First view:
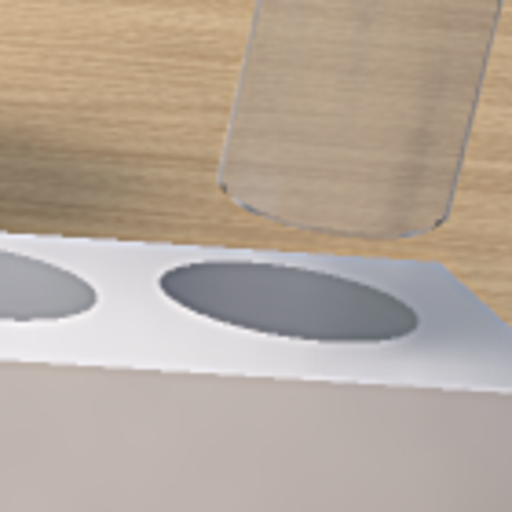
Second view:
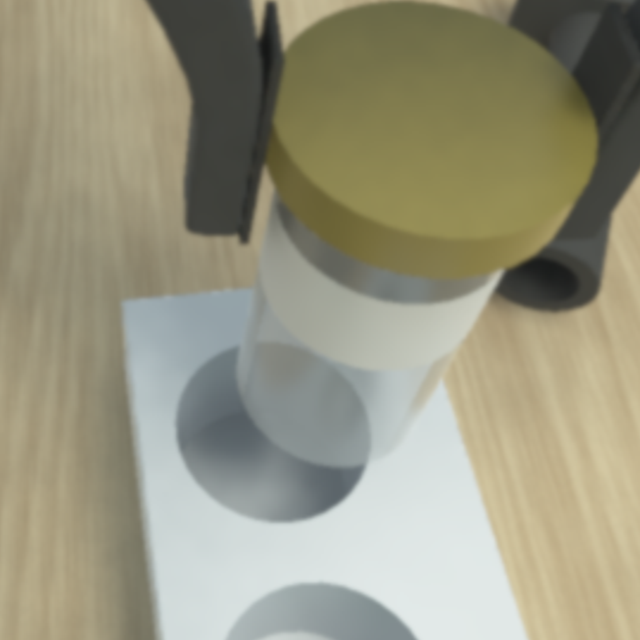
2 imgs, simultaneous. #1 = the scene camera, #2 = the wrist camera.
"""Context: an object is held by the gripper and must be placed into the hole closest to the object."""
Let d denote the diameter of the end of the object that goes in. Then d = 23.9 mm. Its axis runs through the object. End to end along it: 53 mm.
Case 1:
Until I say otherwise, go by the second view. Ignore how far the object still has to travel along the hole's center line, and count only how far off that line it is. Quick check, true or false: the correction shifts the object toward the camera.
True
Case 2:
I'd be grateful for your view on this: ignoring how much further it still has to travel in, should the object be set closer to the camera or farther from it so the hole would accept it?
closer
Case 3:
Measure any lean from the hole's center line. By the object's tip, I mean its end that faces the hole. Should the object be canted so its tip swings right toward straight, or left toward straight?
Right
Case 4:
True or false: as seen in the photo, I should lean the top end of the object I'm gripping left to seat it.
True
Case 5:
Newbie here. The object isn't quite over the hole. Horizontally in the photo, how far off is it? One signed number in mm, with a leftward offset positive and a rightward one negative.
-5.7 mm
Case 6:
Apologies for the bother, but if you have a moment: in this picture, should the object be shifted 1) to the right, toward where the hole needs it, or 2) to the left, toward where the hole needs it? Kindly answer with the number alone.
2
